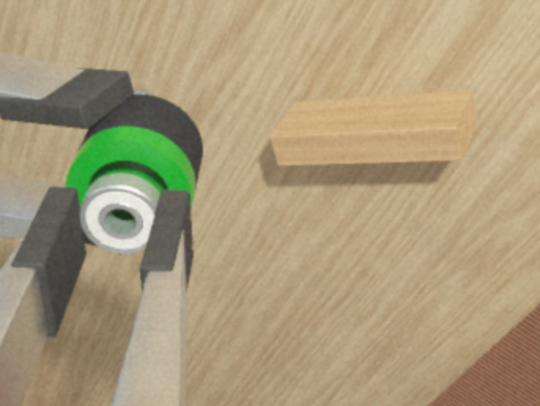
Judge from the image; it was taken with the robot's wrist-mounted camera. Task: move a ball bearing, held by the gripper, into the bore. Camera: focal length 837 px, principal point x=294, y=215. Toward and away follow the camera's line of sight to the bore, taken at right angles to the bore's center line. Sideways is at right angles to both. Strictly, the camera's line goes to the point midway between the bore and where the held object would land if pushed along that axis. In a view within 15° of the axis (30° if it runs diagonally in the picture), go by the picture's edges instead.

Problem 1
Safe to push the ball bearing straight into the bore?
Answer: Yes. It's lined up and straight, so guide it straight in.
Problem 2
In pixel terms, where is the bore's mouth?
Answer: x=129, y=196
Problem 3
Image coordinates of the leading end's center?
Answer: x=125, y=208
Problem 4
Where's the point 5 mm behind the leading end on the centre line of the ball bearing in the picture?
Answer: x=120, y=221
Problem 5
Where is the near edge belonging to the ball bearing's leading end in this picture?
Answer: x=135, y=175
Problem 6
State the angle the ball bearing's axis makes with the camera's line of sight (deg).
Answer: 35.1
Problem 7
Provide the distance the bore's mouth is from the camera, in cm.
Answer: 18.5 cm
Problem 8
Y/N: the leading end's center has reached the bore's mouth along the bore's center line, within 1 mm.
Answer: no
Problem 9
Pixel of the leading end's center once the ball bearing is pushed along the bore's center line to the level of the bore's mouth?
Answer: x=129, y=196
